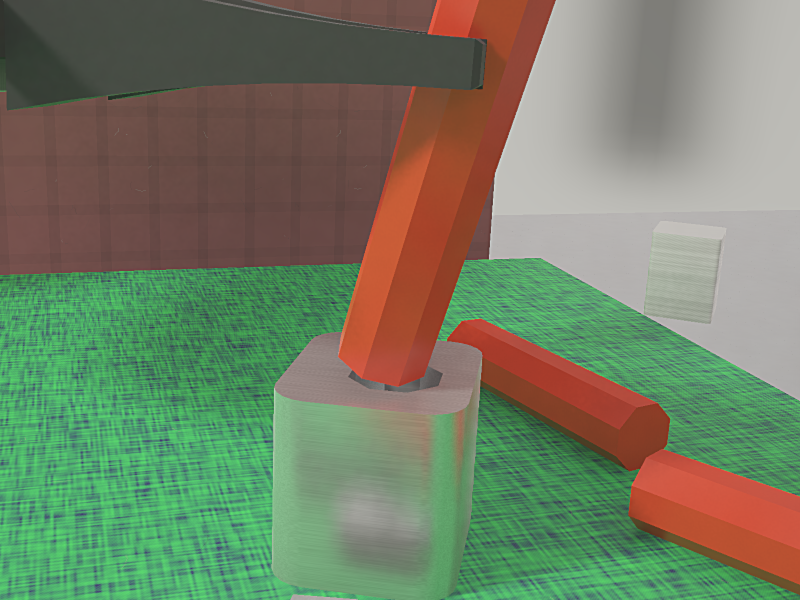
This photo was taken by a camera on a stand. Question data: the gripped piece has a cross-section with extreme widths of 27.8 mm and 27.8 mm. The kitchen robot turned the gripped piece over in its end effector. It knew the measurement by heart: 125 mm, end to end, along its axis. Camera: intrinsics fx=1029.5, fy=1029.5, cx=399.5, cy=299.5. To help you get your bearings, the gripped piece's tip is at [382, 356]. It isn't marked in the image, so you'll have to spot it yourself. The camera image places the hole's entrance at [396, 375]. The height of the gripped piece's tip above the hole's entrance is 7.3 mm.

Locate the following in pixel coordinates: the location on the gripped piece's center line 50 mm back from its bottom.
[424, 222]

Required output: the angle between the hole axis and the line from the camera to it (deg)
70°

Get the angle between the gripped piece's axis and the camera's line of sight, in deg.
55°

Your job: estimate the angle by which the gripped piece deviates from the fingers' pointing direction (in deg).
105°

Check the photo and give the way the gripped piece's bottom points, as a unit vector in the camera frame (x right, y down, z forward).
[-0.26, 0.81, 0.53]

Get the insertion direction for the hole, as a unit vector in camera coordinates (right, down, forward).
[-0.05, 0.96, 0.27]

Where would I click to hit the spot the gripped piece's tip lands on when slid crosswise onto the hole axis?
[397, 353]

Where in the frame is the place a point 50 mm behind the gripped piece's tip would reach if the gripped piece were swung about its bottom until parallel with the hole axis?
[388, 200]

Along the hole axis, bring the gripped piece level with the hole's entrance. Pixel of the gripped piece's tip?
[381, 377]

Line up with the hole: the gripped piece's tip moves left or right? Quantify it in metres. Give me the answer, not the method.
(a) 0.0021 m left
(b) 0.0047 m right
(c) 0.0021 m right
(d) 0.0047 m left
b

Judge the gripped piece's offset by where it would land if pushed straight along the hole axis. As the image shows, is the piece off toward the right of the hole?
No

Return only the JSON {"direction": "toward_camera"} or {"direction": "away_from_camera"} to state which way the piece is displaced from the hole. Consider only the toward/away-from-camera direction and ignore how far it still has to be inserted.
{"direction": "toward_camera"}

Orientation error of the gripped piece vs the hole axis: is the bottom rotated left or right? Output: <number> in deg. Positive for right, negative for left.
-12

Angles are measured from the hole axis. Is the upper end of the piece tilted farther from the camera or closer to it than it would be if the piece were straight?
closer
